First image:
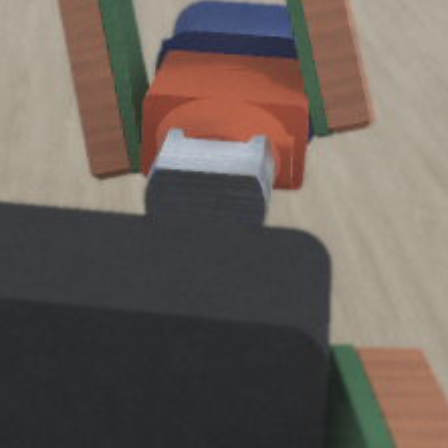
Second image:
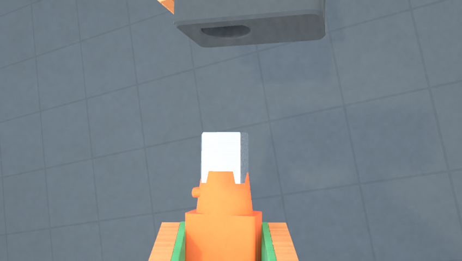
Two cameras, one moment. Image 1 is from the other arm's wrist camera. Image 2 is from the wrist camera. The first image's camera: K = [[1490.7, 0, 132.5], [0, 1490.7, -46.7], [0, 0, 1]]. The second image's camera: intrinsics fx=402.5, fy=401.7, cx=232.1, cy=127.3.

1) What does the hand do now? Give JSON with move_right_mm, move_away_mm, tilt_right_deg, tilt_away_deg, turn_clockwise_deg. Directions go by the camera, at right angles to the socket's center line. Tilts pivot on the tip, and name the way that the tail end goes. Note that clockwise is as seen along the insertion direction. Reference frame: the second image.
{"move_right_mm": 0.0, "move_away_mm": 0.1, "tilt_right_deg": 0, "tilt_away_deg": 0, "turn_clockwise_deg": 0}
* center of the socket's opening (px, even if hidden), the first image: (171, 322)
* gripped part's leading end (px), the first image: (204, 205)
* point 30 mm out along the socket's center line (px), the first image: (208, 194)
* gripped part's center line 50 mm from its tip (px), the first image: (242, 73)
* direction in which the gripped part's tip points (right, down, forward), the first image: [-0.14, 0.17, -0.97]
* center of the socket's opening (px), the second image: (225, 31)
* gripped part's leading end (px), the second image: (224, 133)
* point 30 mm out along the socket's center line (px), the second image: (224, 146)
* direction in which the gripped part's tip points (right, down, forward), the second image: [0.01, -1.00, 0.07]
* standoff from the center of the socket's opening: 27 mm
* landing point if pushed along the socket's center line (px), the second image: (225, 31)
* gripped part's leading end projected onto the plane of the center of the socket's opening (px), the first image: (171, 320)
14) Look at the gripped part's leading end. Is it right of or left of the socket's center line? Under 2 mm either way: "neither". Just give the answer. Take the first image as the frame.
neither
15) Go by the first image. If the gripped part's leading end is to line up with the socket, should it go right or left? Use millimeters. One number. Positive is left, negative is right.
0
